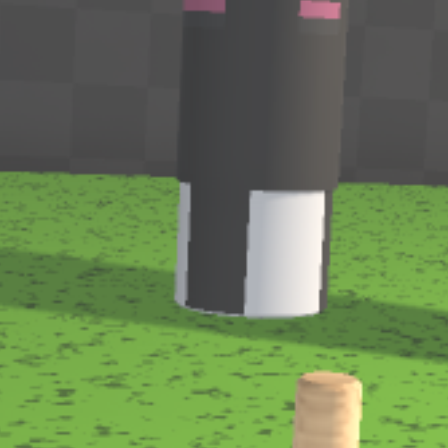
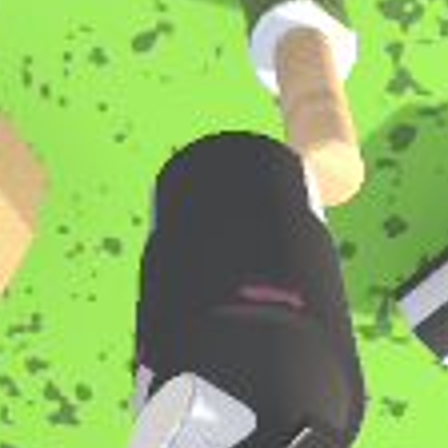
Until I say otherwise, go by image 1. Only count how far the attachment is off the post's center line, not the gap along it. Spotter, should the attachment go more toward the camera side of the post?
No
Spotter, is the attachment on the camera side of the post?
Yes
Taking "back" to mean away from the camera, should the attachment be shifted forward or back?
back
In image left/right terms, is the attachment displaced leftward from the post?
Yes
